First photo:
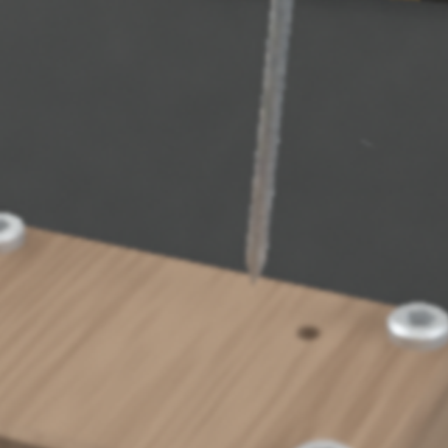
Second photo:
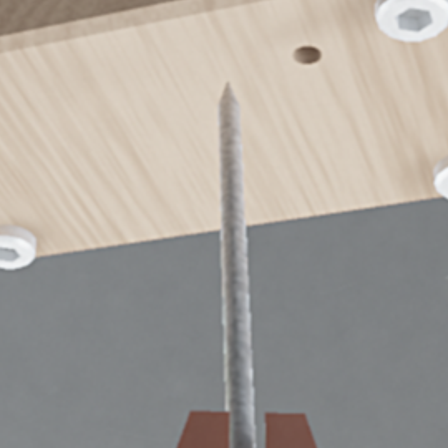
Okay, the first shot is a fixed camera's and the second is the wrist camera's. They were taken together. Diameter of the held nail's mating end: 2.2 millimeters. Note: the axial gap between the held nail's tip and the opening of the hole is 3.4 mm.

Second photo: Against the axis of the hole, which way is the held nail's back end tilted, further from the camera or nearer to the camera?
Nearer

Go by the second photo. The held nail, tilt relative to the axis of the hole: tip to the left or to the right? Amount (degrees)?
Left, 2.8°

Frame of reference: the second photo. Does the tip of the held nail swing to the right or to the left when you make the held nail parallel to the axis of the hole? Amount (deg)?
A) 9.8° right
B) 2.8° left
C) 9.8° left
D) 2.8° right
D

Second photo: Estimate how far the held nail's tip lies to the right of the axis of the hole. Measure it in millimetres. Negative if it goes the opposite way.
-7.8

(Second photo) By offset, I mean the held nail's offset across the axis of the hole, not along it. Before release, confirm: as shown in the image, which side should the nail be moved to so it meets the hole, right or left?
Right

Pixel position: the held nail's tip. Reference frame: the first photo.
[253, 284]

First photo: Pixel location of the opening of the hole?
[307, 332]

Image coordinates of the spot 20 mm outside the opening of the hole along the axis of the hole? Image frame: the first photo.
[306, 173]

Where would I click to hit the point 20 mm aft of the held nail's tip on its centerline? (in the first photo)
[269, 122]

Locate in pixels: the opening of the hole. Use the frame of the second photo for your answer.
[307, 55]

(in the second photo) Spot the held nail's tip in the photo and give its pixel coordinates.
[227, 82]

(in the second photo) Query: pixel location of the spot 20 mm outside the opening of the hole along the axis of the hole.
[309, 225]

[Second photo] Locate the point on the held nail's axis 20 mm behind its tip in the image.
[233, 241]

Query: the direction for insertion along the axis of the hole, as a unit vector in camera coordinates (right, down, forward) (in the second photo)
[0.07, -0.80, 0.60]

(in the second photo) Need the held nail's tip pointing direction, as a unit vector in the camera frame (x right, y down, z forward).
[0.03, -0.73, 0.69]

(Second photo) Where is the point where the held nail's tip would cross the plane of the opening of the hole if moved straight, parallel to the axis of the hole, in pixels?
[228, 56]

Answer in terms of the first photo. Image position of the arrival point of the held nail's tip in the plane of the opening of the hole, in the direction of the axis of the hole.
[253, 310]
